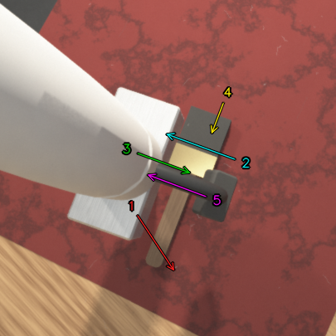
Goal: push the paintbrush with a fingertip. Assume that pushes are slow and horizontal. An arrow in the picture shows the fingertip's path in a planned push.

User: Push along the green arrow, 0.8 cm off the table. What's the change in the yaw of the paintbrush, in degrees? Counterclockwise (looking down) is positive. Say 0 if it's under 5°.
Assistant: 0
